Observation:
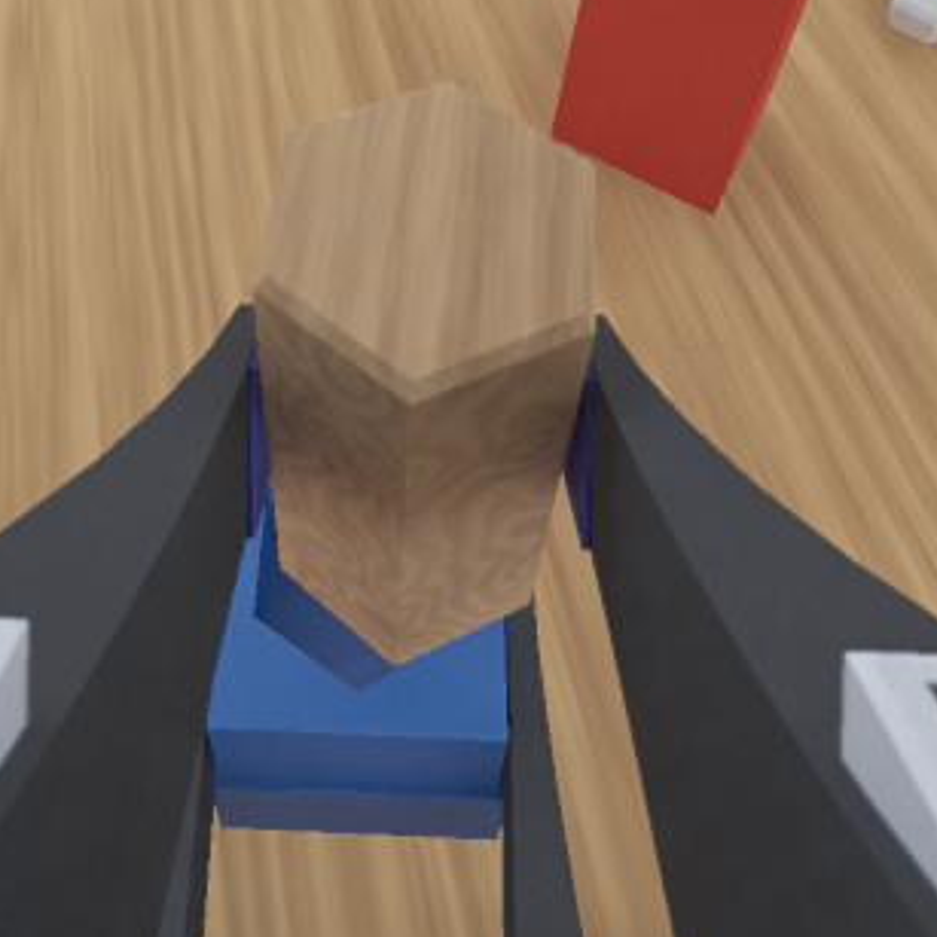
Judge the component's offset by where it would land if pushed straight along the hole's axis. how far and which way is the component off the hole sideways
6.1 mm right
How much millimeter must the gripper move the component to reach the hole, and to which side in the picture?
6.1 mm to the left
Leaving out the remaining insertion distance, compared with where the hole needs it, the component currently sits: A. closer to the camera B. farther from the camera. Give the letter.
A
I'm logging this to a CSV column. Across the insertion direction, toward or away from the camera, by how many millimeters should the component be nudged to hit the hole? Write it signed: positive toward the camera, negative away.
-6.2
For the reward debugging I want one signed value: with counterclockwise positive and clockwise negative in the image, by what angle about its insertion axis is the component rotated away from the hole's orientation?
-5°
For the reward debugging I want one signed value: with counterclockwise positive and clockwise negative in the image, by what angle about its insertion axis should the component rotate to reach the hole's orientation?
5°
